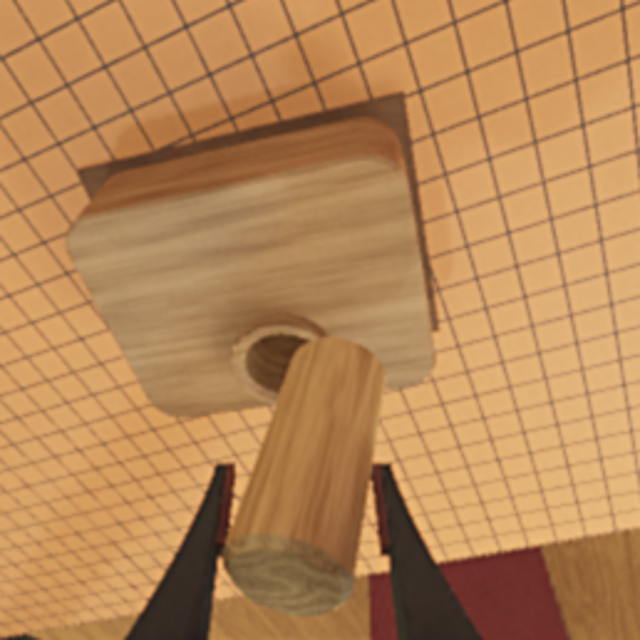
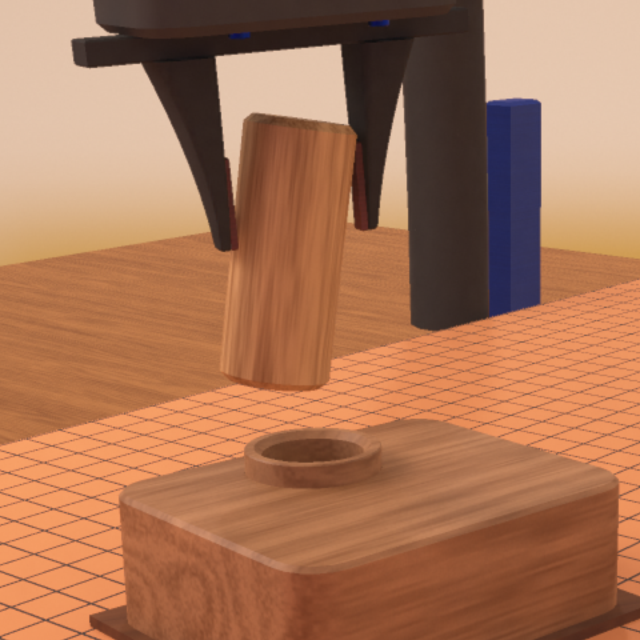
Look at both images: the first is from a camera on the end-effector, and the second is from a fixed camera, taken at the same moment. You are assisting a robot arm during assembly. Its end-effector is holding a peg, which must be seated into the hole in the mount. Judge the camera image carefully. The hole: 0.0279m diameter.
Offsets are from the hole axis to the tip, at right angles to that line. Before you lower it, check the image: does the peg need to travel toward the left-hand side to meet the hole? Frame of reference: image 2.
No
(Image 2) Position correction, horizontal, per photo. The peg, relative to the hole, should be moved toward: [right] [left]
Right
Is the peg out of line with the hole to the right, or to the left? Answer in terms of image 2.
left
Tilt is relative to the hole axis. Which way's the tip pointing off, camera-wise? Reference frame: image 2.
Toward the camera.
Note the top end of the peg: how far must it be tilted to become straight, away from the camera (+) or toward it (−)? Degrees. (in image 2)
-4°
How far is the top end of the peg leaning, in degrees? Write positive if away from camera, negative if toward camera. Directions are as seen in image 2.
+4°
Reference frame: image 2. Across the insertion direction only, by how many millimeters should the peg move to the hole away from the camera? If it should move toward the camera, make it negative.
+26.8 mm
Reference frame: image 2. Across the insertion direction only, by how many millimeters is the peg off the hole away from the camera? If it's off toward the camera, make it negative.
-26.8 mm
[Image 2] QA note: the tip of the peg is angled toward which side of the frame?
Left
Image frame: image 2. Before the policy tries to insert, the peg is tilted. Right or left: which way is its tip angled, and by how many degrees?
Left, 8 degrees
